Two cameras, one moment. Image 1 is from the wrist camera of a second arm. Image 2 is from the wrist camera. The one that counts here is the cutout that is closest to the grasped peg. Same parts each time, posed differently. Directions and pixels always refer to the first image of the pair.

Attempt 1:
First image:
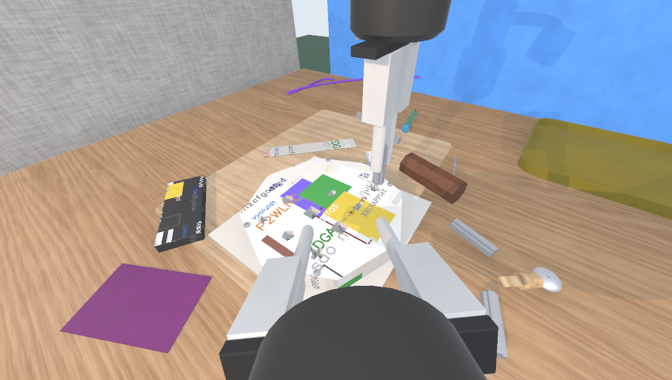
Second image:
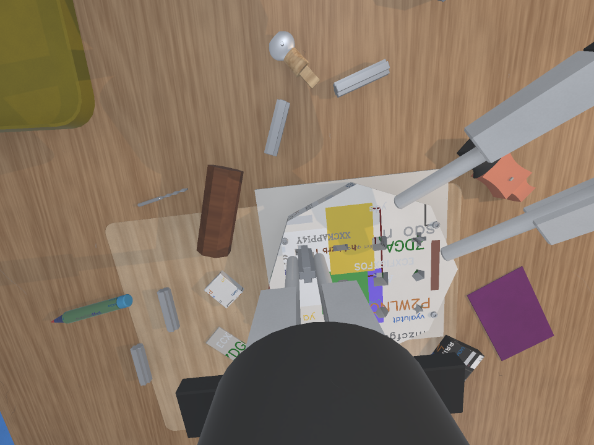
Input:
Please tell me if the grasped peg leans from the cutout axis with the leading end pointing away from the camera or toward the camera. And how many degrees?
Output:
0.0°

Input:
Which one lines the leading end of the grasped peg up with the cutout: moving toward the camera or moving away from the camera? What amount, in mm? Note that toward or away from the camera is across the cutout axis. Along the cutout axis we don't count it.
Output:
4.4 mm away

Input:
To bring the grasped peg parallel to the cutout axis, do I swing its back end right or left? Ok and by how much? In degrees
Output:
0.0°

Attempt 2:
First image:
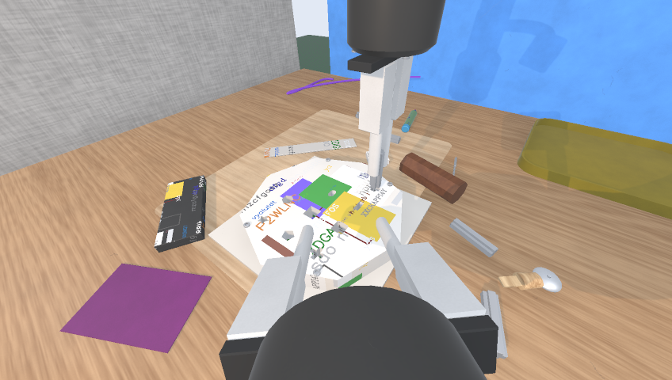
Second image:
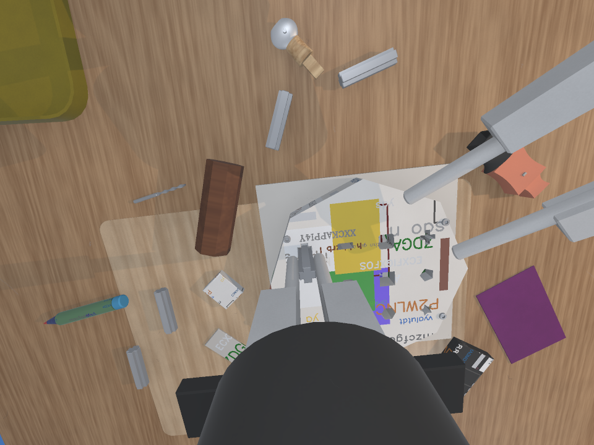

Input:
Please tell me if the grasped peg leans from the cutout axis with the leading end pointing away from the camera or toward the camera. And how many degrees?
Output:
0.0°

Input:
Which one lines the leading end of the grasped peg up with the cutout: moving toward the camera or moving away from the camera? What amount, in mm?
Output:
0.0 mm

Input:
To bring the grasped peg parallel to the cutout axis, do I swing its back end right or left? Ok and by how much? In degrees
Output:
0.0°

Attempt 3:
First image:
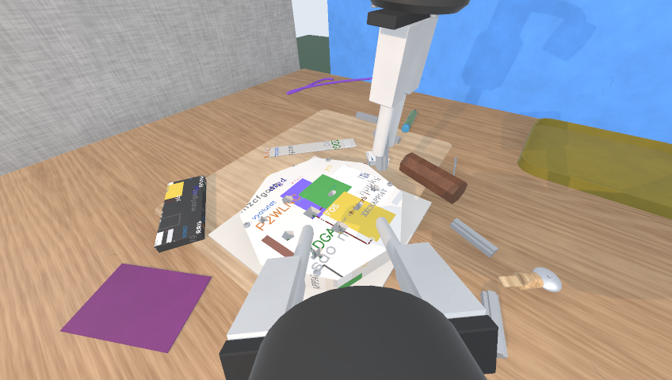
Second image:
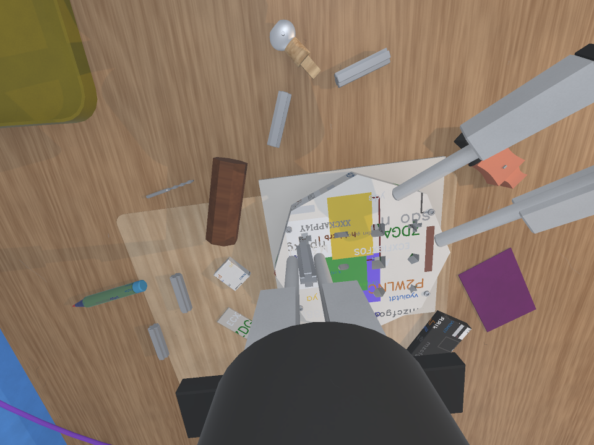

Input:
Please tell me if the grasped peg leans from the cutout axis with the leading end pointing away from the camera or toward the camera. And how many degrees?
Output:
0.3° toward

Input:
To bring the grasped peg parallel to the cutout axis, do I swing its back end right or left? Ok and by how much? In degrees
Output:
4.5° right
